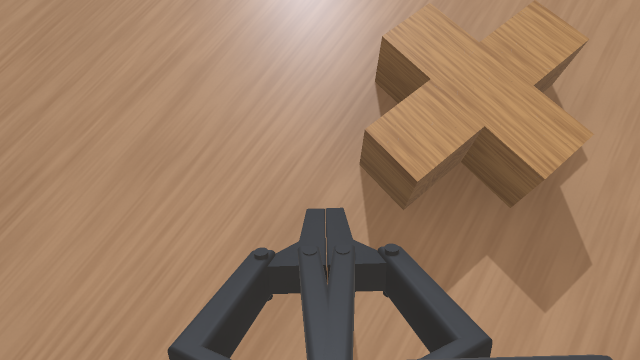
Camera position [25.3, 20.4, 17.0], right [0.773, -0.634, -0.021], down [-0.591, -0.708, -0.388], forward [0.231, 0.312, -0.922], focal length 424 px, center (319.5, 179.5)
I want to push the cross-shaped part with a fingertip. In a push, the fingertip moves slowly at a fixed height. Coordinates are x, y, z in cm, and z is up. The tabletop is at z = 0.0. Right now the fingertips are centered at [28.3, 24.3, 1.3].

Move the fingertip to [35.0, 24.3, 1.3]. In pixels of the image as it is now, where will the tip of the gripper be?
[447, 123]

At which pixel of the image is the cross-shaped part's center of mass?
[469, 104]

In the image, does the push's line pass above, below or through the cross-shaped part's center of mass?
Through it

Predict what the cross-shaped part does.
It slides along with almost no turn.
